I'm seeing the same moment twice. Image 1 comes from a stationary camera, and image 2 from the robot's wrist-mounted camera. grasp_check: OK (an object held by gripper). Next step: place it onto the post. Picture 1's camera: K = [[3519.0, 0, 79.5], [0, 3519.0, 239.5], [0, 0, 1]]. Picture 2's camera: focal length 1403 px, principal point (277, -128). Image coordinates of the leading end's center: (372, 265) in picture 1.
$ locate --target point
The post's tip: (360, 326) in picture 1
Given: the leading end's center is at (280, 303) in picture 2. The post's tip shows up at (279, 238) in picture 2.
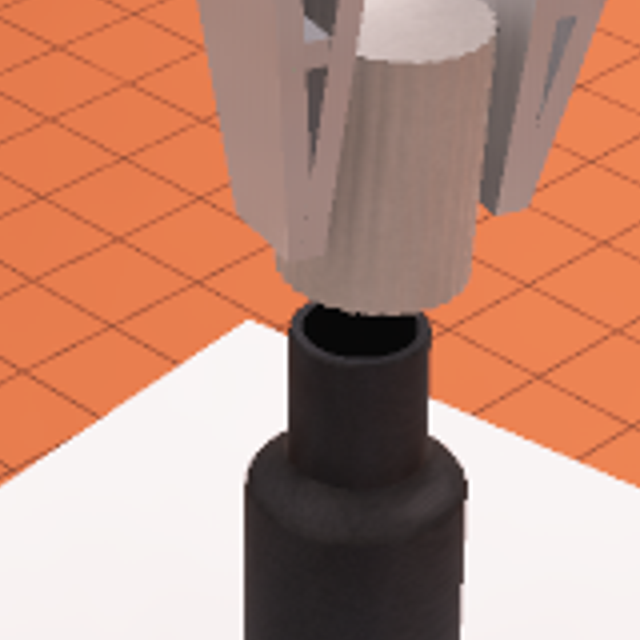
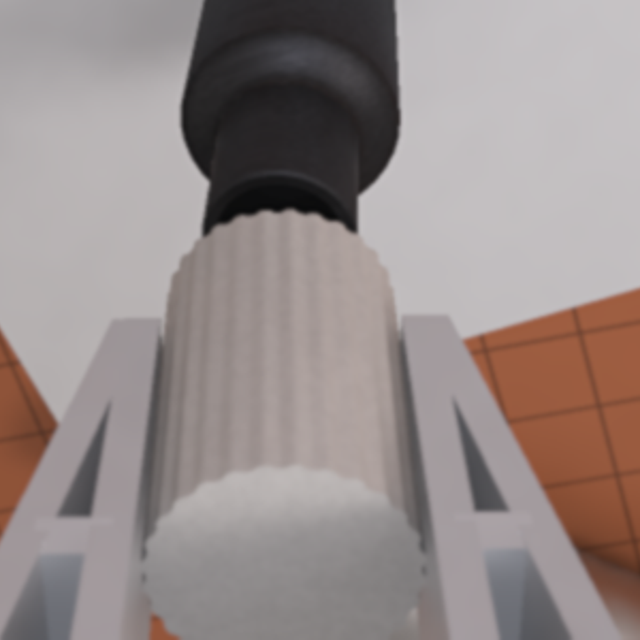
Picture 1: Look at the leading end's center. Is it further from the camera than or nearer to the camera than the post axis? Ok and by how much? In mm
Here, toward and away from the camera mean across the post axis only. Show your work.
Picture 1: leading end at (372, 265), post at (360, 326)
Picture 2: leading end at (280, 303), post at (279, 238)
Let g be the gap along the axis, d the offset away from picture 1's camera, and s the offset to the right in picture 1
s ≈ 1.0 mm
In picture 1 it looks 6.1 mm out along the axis: 0.84 g + 0.54 d = 6.1
In picture 2 it looks 5.5 mm out along the axis: 0.61 g - 0.71 d + 0.36 s = 5.5
Solving: g = 7.7 mm, d = -0.6 mm
Final answer: Nearer, 0.6 mm
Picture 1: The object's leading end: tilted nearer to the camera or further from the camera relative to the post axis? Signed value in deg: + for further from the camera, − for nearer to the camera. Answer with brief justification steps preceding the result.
If it were straight, the object would be seen about 58° from end-on
It's seen about 60° from end-on
Its rear end leans 60 - 58 = 2° further from the camera, so its leading end points nearer to the camera
Final answer: -2
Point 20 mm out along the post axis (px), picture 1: (365, 154)
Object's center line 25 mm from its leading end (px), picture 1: (392, 40)
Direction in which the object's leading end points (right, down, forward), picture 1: [-0.04, 0.87, 0.50]
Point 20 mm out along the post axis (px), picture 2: (265, 398)
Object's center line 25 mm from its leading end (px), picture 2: (283, 543)
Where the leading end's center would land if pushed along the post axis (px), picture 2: (285, 247)
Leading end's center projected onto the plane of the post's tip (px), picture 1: (370, 330)
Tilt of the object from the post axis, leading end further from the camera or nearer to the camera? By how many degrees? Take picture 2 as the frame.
0 degrees
